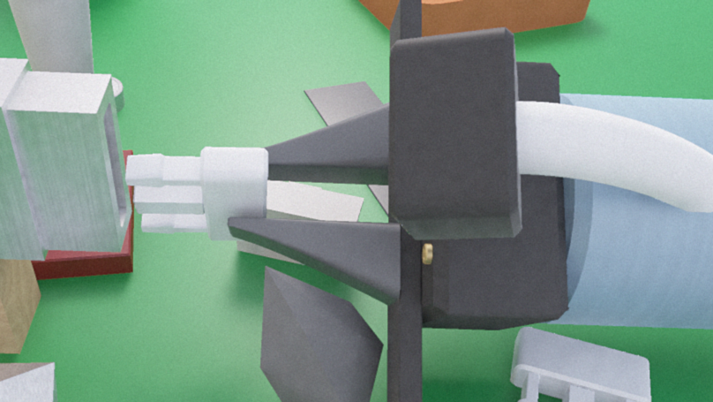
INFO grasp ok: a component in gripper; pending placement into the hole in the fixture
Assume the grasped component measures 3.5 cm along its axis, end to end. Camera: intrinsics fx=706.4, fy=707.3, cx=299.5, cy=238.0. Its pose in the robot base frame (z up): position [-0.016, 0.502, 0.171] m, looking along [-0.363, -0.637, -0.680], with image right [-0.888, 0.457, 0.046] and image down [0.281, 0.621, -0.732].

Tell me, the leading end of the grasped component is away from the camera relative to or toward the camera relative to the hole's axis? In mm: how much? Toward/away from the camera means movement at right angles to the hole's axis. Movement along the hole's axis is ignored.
Away, 14.0 mm
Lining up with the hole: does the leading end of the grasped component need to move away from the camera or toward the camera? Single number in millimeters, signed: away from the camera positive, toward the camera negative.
-14.0
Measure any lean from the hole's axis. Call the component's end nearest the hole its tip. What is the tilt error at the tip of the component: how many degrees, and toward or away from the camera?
1.6° toward the camera
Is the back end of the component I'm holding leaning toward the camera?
No.
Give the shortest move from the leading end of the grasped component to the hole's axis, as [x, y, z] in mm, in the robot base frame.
[2.9, 5.7, 14.3]
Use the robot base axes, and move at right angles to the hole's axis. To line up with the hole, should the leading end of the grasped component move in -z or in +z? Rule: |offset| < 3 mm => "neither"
+z
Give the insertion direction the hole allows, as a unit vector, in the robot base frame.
[0.89, -0.46, 0.00]
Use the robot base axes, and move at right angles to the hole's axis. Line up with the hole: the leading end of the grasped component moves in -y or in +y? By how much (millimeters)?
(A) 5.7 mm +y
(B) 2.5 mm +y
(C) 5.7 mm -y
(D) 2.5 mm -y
A
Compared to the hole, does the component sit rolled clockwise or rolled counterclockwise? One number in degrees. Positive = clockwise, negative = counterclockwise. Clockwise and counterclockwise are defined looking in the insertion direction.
-21.3
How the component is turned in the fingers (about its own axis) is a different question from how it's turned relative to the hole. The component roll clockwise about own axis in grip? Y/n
Yes
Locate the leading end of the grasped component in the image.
[135, 196]
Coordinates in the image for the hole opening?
[116, 167]
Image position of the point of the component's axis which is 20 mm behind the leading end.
[210, 197]
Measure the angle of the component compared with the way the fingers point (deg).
2.0°
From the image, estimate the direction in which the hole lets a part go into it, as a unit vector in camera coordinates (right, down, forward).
[-1.00, -0.04, -0.03]
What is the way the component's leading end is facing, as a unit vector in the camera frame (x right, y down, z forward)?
[-1.00, -0.01, -0.05]
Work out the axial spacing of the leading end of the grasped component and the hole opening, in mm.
2.2 mm
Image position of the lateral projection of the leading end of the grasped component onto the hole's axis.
[125, 168]
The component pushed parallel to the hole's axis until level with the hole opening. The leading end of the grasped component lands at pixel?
[127, 195]
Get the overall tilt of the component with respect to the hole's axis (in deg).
2.0°
